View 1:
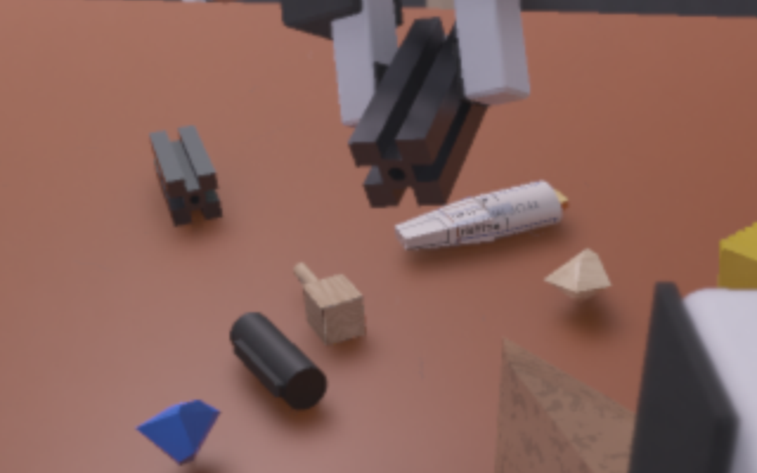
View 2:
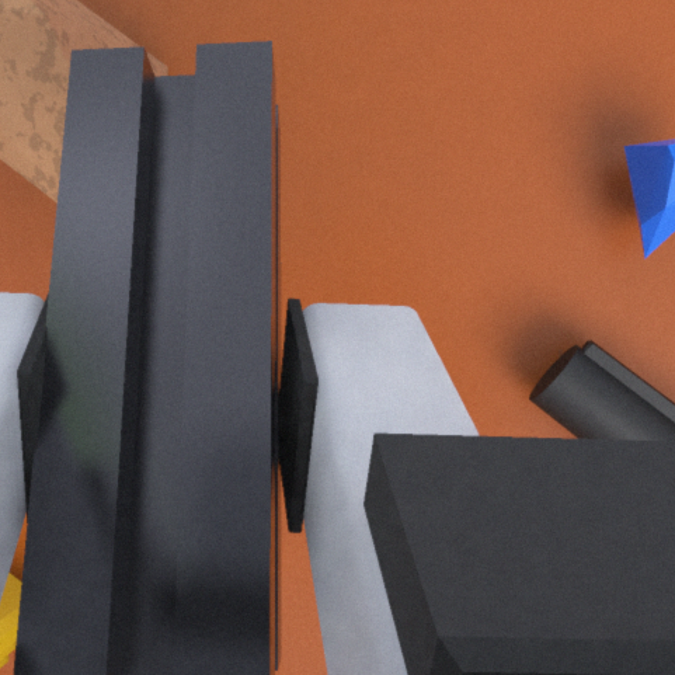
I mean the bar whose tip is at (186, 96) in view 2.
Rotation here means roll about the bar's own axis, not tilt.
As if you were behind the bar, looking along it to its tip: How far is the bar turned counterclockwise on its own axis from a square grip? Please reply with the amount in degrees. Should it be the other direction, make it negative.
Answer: +9

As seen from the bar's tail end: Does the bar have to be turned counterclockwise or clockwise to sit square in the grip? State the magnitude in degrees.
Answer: clockwise, 9 degrees

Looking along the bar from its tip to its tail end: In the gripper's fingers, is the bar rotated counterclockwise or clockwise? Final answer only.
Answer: clockwise

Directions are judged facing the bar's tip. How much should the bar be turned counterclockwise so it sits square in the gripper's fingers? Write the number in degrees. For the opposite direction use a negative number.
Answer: +9
